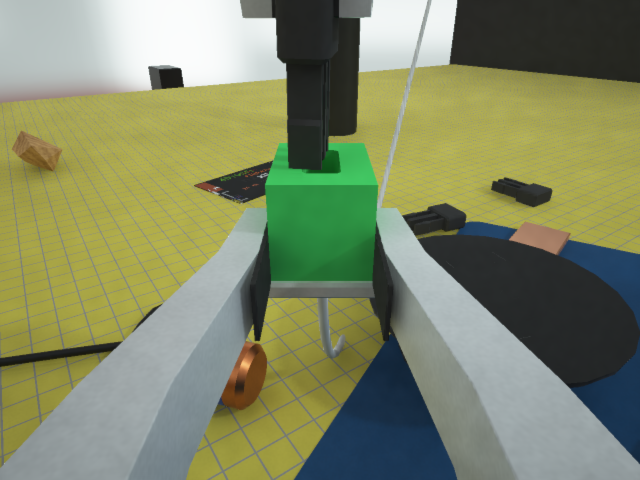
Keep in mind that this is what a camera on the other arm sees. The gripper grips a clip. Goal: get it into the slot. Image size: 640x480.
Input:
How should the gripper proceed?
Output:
Twist the clip 7° counterclockwise, as seen from its rear end. Shift the clip 2.7 mm right and 0.8 mm towards the camera. Then slide it straight in.
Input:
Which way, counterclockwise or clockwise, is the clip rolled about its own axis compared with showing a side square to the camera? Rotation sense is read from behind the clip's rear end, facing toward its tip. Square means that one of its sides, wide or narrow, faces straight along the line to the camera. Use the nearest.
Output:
Clockwise
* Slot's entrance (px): (321,160)
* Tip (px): (309,158)
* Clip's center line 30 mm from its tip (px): (309,4)
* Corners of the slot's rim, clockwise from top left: (305,150), (338,150), (341,173), (302,173)
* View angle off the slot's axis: 73°
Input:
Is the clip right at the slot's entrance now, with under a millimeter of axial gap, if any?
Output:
Yes
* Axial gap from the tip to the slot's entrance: 0.4 mm
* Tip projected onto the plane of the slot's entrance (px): (309,159)
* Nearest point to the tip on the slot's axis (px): (321,159)
